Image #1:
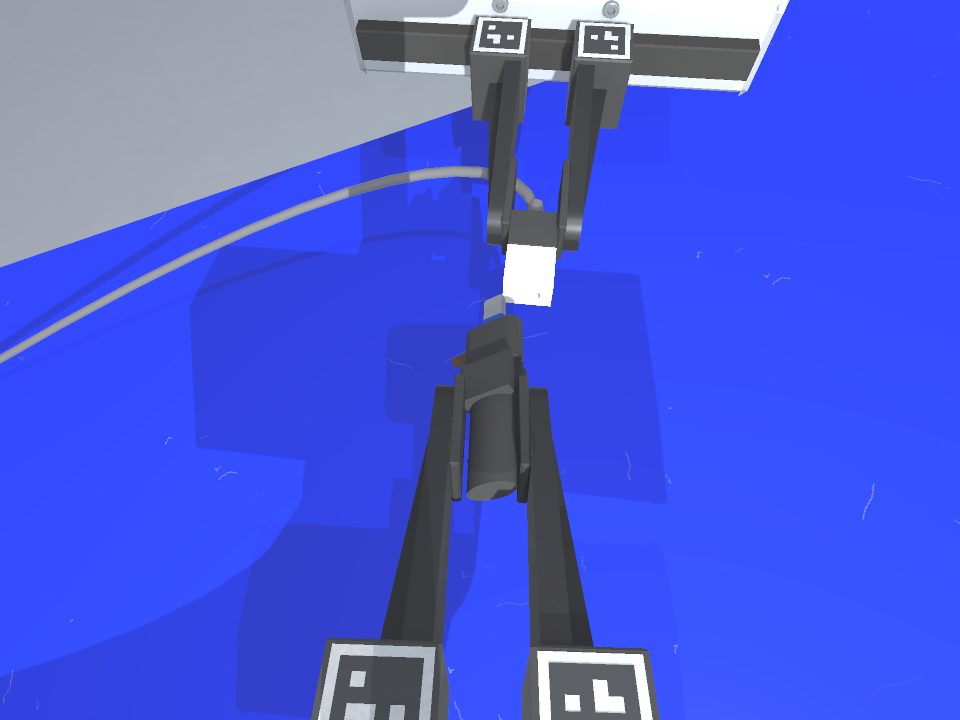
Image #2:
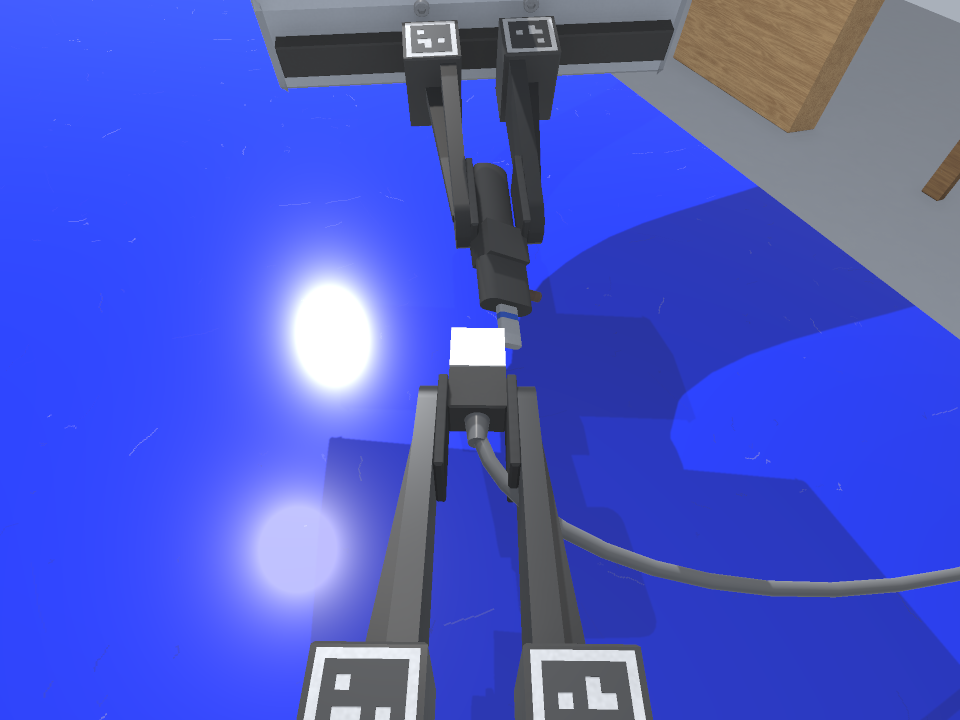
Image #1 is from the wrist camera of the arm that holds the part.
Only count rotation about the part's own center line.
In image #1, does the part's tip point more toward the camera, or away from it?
away

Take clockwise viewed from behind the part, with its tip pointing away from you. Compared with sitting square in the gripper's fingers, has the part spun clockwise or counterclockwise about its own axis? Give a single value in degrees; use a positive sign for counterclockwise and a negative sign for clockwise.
31
